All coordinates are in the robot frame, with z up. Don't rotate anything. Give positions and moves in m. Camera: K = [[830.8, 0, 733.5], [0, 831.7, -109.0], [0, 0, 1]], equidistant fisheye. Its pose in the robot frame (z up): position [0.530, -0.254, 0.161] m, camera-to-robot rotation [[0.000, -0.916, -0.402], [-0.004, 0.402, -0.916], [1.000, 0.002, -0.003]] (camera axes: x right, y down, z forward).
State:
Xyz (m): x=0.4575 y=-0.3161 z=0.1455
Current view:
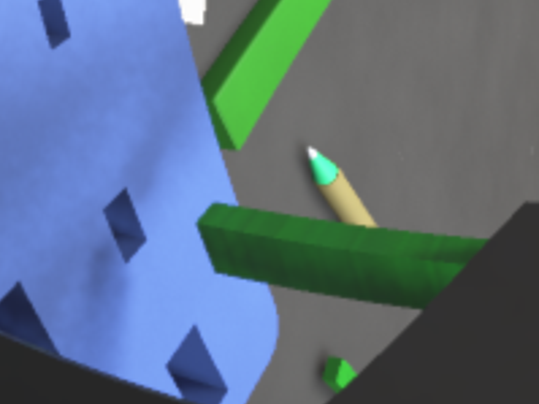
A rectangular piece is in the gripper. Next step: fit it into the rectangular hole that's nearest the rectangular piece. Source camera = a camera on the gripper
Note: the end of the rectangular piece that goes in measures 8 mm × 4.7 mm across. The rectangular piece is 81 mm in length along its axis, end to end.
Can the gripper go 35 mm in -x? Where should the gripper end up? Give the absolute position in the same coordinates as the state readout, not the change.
x=0.4225 y=-0.3161 z=0.1455

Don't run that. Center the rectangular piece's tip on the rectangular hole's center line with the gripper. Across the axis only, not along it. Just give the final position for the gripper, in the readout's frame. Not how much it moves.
x=0.4562 y=-0.3157 z=0.1455
